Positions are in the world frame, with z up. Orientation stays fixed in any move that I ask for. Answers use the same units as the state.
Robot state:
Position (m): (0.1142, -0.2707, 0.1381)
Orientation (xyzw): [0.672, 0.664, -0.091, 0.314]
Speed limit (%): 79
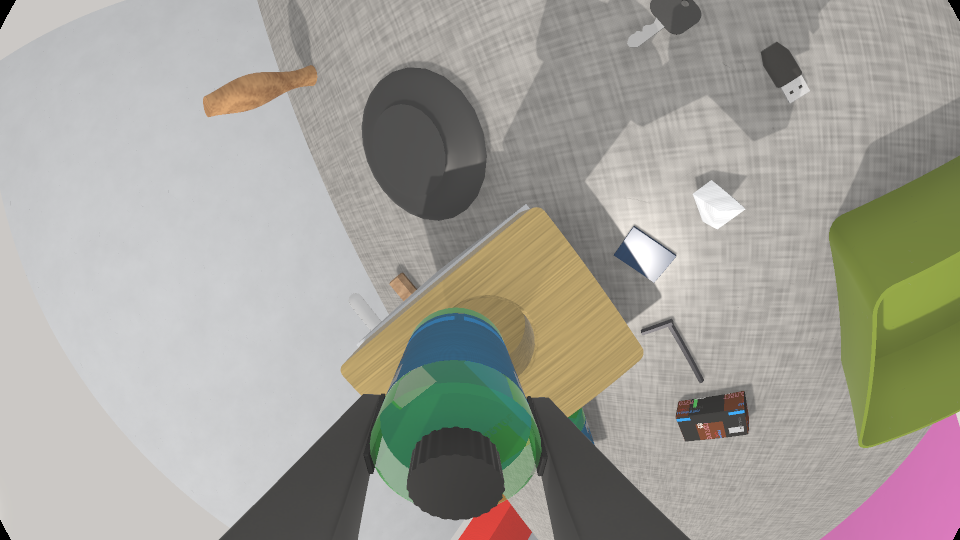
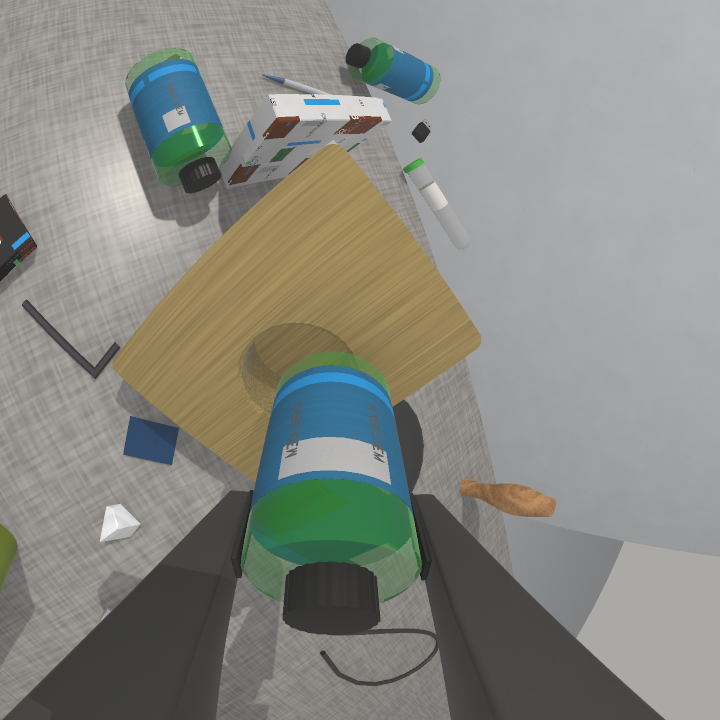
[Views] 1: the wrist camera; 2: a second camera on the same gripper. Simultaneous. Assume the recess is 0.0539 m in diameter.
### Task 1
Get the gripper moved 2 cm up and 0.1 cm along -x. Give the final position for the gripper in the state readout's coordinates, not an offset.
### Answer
(0.1132, -0.2707, 0.1581)

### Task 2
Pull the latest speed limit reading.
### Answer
79%
